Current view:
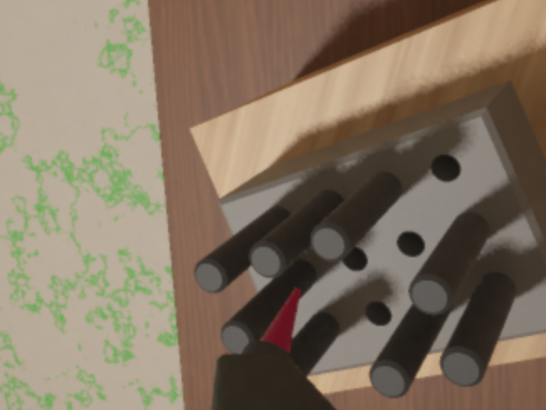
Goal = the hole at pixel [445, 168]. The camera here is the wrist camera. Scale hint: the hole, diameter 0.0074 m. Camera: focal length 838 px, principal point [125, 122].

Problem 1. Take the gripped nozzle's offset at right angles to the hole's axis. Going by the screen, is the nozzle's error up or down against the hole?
The error is down on the screen.
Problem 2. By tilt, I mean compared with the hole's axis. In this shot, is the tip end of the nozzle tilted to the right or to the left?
It's tilted to the left.
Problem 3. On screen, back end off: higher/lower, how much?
Lower, 16°
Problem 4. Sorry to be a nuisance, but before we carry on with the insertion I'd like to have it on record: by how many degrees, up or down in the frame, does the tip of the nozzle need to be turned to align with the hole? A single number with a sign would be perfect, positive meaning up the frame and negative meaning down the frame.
-16°
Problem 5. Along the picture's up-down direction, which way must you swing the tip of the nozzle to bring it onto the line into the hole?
Downward
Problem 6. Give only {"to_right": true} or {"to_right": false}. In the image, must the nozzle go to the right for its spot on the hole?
{"to_right": true}
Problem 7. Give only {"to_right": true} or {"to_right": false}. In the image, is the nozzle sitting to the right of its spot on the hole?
{"to_right": false}
